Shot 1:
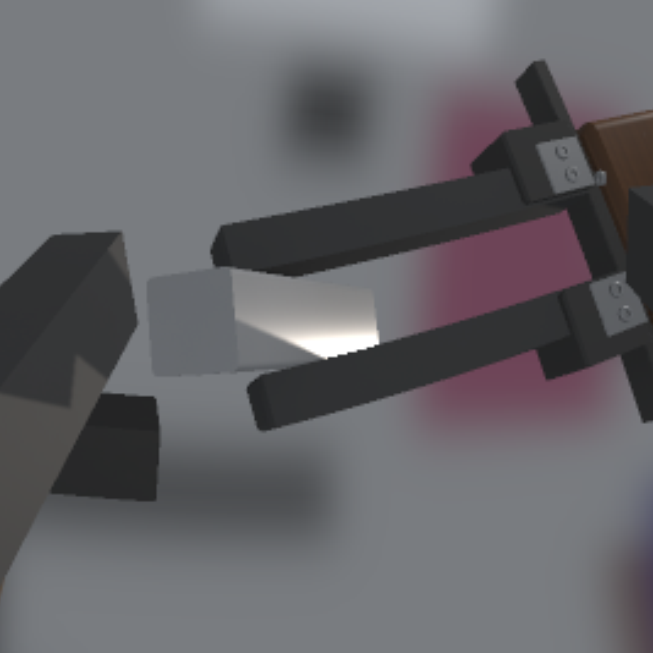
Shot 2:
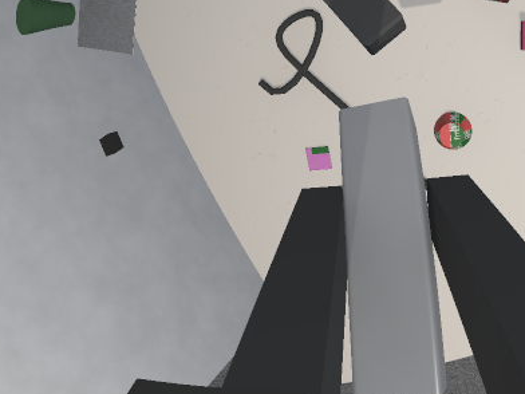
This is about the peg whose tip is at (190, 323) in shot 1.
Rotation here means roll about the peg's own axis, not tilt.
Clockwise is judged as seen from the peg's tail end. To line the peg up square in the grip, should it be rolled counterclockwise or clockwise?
Clockwise
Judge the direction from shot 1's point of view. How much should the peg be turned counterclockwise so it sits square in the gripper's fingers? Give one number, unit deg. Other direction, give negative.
+11
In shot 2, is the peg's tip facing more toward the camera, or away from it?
Away
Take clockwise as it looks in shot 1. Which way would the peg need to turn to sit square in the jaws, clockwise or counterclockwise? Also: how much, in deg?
Counterclockwise, 11 deg
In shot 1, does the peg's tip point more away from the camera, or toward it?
Toward
